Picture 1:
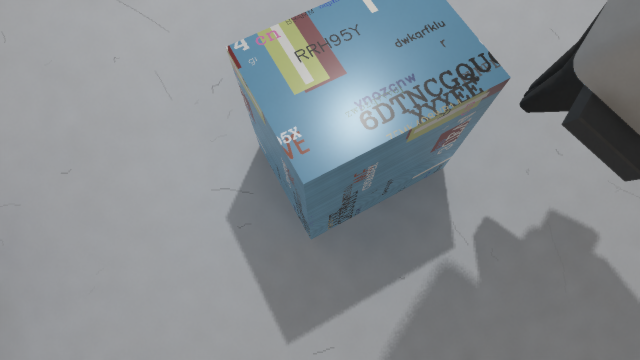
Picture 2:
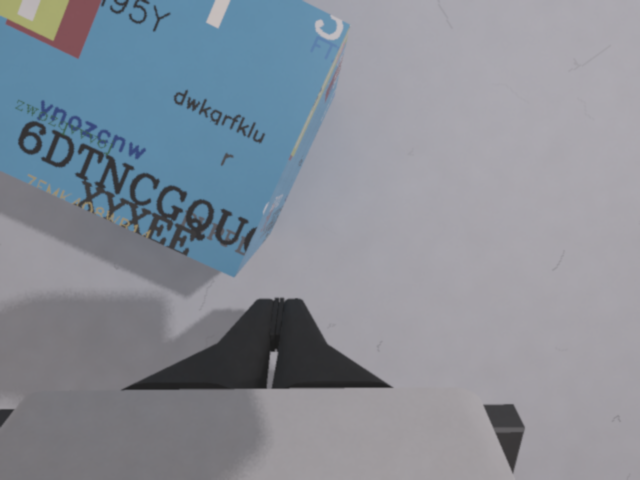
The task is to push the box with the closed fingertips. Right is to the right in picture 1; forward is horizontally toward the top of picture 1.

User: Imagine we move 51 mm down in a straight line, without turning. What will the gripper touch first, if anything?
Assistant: Nothing
